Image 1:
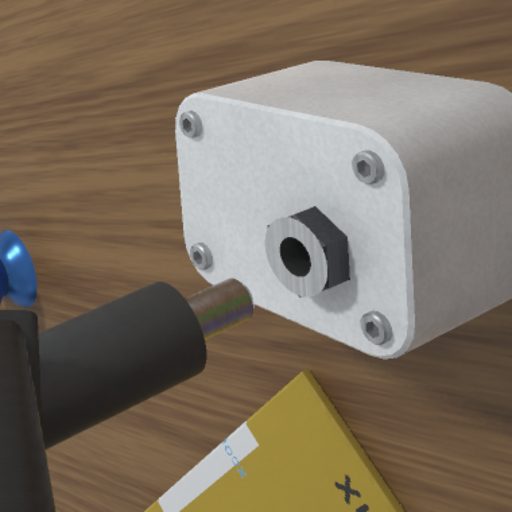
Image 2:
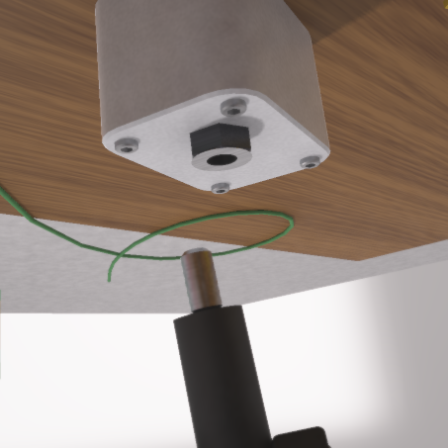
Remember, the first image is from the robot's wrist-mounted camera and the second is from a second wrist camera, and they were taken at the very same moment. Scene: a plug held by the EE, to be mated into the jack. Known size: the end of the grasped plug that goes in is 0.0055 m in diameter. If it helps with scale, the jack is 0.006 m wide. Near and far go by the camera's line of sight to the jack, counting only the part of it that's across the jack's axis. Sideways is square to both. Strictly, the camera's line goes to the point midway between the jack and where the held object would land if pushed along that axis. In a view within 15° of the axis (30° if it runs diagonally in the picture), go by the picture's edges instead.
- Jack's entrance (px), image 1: [295, 256]
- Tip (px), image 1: [243, 296]
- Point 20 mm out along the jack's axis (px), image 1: [192, 298]
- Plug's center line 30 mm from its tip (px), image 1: [44, 388]
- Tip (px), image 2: [194, 250]
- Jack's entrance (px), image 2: [221, 159]
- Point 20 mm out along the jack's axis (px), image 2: [233, 261]
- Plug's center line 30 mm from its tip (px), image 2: [231, 430]
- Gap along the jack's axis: 19 mm
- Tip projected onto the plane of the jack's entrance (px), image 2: [185, 151]
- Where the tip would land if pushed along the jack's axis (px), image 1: [341, 255]

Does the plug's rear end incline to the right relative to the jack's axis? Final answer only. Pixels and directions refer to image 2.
Yes

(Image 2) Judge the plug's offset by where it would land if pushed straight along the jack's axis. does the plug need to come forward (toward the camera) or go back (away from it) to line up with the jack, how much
back, 6 mm

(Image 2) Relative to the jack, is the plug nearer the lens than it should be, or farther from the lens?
Nearer

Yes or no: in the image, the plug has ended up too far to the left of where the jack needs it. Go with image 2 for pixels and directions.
Yes

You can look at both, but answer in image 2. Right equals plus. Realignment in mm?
7 mm
